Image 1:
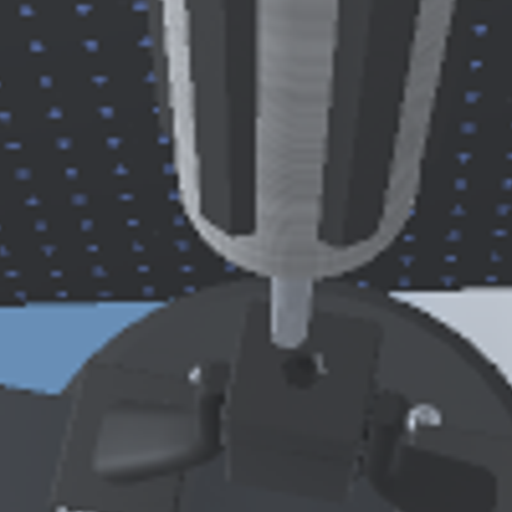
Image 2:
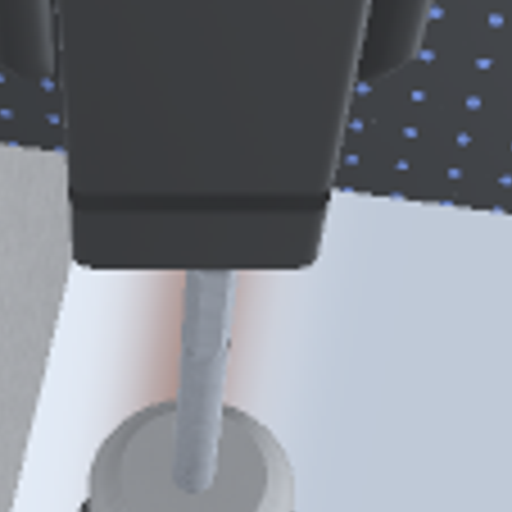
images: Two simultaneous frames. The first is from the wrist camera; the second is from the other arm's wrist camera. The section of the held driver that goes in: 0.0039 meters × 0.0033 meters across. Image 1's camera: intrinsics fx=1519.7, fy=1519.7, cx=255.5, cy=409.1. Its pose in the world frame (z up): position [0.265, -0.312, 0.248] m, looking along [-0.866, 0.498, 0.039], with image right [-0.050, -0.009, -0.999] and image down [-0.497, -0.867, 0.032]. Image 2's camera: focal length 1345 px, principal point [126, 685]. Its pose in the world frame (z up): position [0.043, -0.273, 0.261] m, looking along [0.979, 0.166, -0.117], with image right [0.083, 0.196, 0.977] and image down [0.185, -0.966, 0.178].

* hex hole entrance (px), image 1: [303, 369]
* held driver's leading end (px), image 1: [288, 333]
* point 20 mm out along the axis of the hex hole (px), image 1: [309, 294]
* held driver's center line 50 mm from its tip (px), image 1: [304, 67]
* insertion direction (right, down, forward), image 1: [0.00, 0.34, 0.94]
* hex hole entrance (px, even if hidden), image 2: [193, 175]
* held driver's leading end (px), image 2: [213, 257]
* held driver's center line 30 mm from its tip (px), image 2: [193, 466]
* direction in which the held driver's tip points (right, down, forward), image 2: [0.00, -0.34, -0.94]
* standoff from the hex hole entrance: 8.6 mm
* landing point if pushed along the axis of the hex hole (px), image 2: [221, 172]
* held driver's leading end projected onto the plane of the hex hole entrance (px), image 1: [287, 364]
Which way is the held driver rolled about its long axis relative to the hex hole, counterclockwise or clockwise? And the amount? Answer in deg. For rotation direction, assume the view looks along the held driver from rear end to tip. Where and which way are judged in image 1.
clockwise, 4 degrees
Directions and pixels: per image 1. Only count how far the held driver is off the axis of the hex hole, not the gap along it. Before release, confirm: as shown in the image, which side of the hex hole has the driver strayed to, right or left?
Left
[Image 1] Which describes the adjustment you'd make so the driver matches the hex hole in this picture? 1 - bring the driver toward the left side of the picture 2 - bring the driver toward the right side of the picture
2
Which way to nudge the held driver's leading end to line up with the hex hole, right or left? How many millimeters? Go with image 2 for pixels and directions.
left, 1.8 mm
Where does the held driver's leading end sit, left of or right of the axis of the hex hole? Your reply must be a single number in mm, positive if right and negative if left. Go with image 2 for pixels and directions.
1.8
